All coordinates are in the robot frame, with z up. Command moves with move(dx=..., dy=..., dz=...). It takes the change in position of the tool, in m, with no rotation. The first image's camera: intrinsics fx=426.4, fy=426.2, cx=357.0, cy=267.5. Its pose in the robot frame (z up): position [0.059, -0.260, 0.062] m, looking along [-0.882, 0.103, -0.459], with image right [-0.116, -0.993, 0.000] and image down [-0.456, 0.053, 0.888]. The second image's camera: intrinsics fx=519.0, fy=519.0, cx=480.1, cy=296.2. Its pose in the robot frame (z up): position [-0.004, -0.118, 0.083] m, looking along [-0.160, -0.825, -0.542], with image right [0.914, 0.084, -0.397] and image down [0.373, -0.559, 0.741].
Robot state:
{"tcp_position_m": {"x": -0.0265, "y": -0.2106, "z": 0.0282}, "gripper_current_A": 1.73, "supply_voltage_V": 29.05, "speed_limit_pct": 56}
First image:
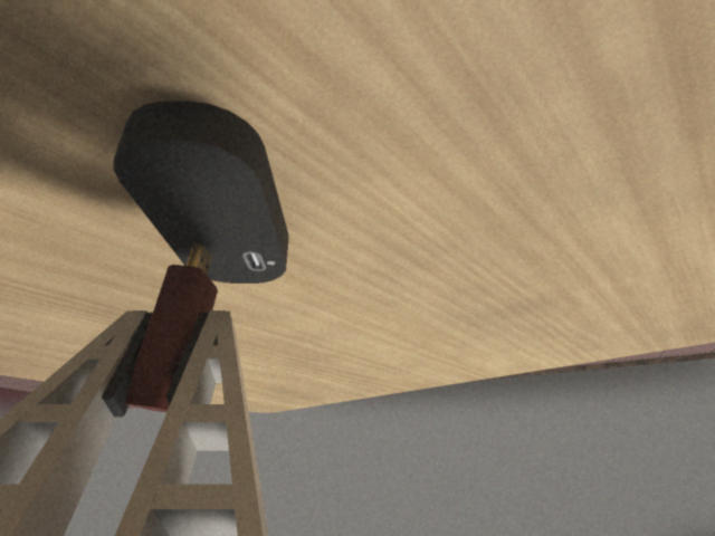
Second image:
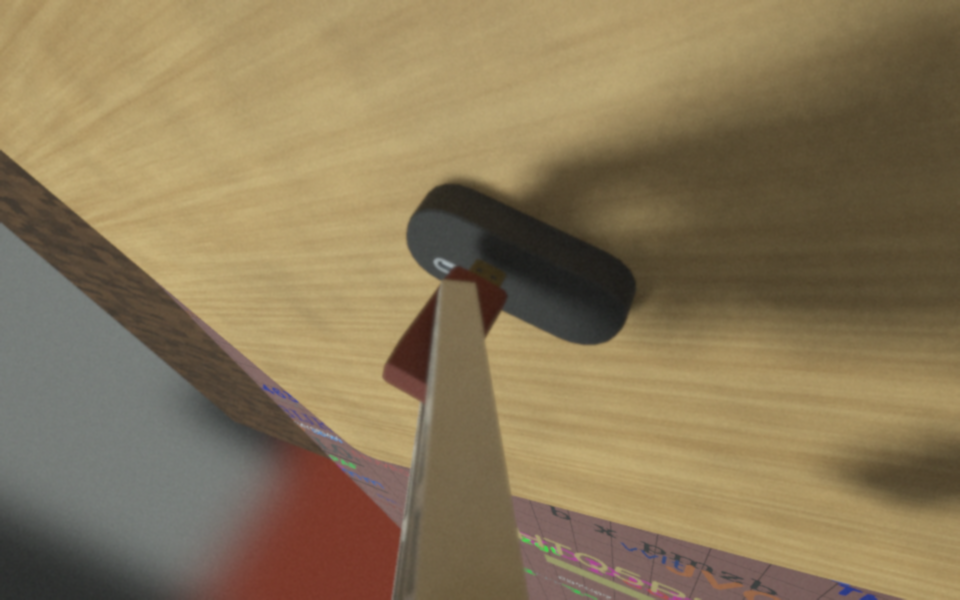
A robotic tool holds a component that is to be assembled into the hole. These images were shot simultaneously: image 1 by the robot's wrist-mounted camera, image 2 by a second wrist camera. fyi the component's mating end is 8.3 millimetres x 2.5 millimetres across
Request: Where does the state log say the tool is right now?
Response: {"x": -0.0265, "y": -0.2106, "z": 0.0282}
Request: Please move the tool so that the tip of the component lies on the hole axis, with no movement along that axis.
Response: move(dx=-0.0102, dy=-0.0090, dz=0.0000)
